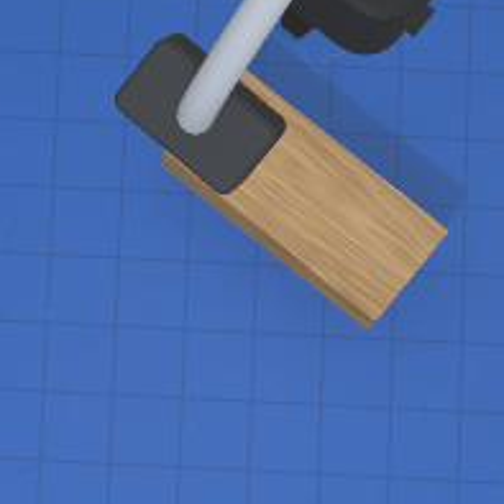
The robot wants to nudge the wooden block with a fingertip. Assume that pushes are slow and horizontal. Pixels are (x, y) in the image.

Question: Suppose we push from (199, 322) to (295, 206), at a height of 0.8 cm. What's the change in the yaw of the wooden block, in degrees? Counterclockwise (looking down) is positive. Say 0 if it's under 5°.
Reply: 0
